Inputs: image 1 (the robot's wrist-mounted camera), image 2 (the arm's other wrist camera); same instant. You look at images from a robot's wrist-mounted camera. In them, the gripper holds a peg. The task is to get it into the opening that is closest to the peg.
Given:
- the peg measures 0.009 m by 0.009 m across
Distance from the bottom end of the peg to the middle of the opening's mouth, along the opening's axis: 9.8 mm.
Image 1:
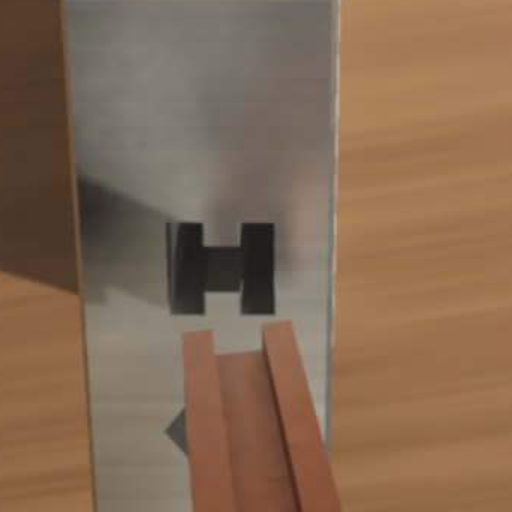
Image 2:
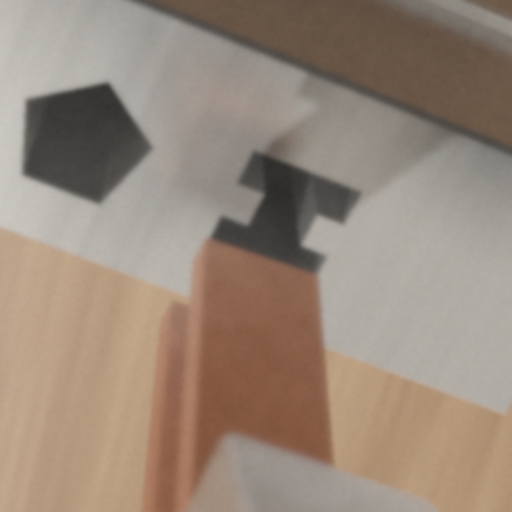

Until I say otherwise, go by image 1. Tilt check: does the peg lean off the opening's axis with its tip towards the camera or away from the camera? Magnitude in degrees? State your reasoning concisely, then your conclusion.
Tip at (237, 372)
10 mm back along its center line: (251, 457)
If it were straight, that would be at (229, 463)
The difference has a component of 6.9 px towards the camera
At about 11.12 px/mm, that's 6.9 / 11.12 = 0.6 mm
Its back end leans asin(0.6 / 10) = 3° that way, so its tip points away from the camera
Final answer: away, 3 deg
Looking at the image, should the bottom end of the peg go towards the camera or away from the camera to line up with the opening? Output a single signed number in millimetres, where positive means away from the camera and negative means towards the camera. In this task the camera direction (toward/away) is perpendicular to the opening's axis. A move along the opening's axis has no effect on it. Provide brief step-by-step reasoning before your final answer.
Image 1: tip at (237, 372), opening at (221, 270)
Image 2: tip at (238, 296), opening at (282, 219)
Let g be the gap along the axis, d the offset away from image 1's camera, and s the offset to the right in image 1
s ≈ 2.5 mm
In image 1 it looks 7.9 mm out along the axis: 0.55 g + 0.83 d - 0.02 s = 7.9
In image 2 it looks 5.2 mm out along the axis: 0.52 g - 0.51 d + 0.69 s = 5.2
Solving: g = 9.7 mm, d = 3.1 mm
Final answer: -3.1
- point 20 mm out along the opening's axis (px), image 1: (199, 428)
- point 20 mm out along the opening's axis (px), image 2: (301, 382)
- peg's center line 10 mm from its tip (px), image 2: (236, 408)
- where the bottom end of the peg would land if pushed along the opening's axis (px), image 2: (236, 226)
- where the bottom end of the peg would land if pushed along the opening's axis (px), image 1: (244, 301)
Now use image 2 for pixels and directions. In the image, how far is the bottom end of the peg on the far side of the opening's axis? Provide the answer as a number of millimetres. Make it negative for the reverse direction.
0.3
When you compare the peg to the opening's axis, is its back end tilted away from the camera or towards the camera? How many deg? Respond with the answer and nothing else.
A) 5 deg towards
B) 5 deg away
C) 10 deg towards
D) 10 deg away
D
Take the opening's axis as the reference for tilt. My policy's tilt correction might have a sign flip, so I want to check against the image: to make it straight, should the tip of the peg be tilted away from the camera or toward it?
The tip should be tilted away from the camera.
